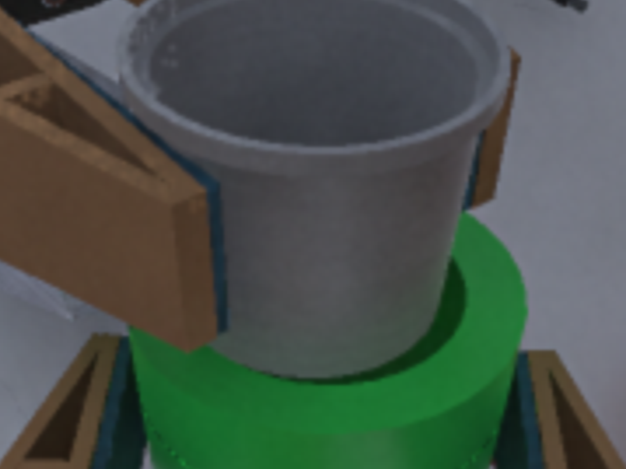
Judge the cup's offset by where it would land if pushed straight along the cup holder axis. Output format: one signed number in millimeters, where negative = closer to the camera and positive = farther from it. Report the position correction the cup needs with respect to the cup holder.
1.5

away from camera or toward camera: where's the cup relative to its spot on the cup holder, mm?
toward camera, 1.5 mm

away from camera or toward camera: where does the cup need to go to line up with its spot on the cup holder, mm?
away from camera, 1.5 mm

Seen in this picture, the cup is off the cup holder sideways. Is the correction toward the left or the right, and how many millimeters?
Toward the right, 1.8 mm

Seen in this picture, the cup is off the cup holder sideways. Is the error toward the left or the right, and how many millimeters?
Toward the left, 1.8 mm
